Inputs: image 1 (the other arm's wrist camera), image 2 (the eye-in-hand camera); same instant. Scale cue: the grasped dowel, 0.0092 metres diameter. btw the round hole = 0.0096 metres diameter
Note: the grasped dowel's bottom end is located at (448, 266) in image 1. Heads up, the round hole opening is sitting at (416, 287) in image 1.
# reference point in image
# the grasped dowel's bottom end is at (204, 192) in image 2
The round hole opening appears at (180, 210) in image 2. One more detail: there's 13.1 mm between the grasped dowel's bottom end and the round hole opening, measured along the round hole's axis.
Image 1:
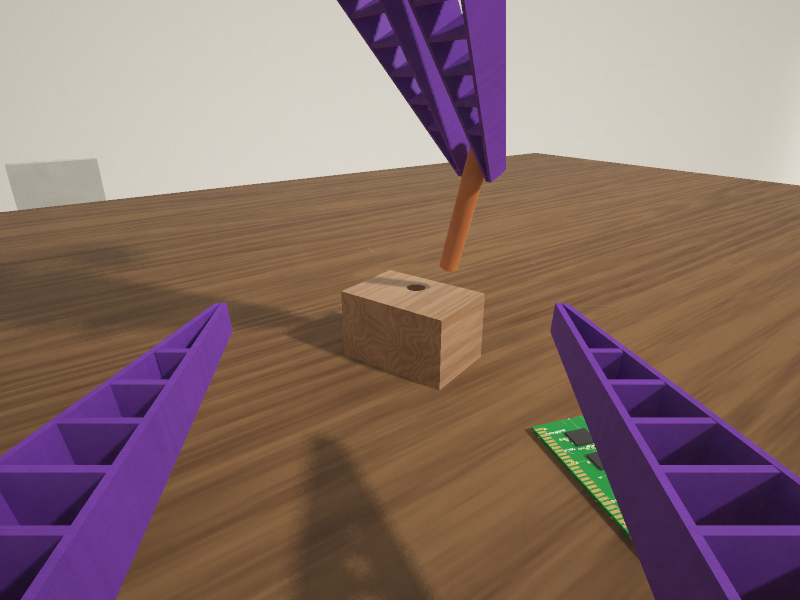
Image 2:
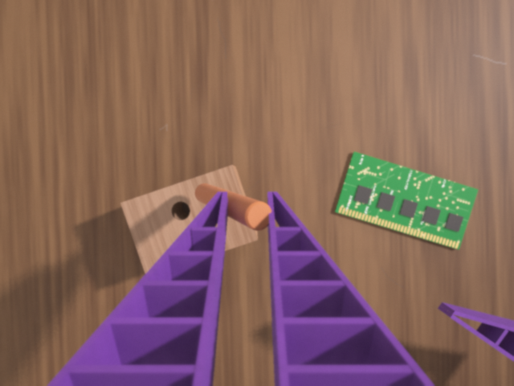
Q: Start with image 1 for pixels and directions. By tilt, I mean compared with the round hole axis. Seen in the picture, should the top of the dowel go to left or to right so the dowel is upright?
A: left
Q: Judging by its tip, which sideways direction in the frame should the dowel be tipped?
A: Right
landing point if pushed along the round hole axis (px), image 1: (447, 291)
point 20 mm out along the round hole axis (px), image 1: (416, 250)
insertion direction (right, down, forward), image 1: [0.00, 0.92, 0.38]
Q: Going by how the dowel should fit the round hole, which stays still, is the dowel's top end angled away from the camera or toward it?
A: The top end is angled 19.4 degrees toward the camera.
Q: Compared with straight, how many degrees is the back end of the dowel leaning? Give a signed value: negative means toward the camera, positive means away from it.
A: -19.4°
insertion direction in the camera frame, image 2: [0.00, -0.03, 1.00]
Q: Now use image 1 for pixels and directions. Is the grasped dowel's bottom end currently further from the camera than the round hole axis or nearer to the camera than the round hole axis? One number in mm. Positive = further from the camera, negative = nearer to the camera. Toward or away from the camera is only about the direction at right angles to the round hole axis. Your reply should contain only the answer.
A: -5
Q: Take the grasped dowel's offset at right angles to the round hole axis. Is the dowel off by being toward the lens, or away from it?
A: Toward the lens, 5 mm.
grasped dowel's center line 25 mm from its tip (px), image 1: (459, 224)
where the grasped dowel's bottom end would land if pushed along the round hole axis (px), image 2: (207, 191)
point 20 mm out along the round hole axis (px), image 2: (172, 214)
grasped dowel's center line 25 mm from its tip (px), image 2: (219, 199)
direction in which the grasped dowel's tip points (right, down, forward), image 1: [-0.15, 0.73, 0.67]
